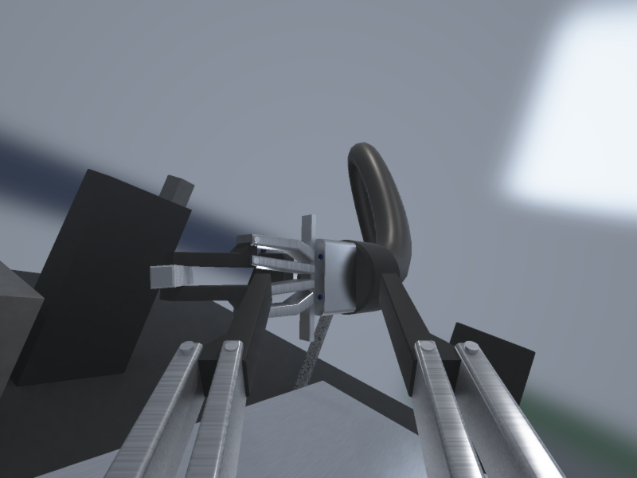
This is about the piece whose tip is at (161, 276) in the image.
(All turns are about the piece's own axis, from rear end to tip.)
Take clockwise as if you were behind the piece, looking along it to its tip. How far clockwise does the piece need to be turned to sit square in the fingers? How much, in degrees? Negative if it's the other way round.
-5
